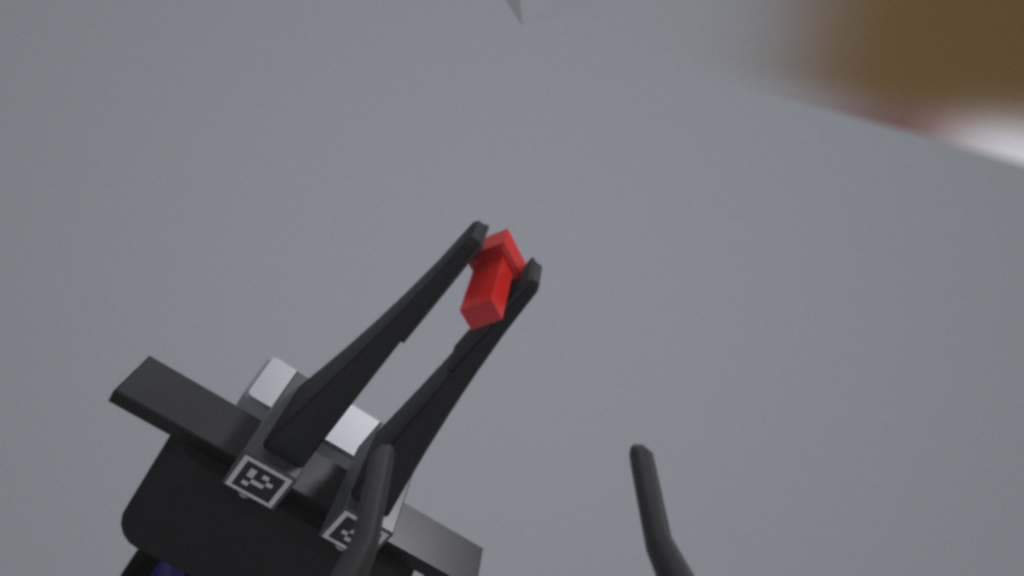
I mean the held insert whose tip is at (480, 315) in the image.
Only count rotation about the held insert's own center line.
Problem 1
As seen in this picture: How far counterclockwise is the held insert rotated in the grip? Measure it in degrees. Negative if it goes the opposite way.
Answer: -27.5

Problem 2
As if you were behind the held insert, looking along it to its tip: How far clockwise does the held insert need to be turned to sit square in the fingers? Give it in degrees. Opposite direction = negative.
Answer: 27.5

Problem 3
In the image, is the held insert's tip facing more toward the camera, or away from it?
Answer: Toward

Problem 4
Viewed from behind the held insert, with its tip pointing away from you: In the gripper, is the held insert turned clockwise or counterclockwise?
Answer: Counterclockwise

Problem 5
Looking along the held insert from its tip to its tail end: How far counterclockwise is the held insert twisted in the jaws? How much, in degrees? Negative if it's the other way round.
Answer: -27.5
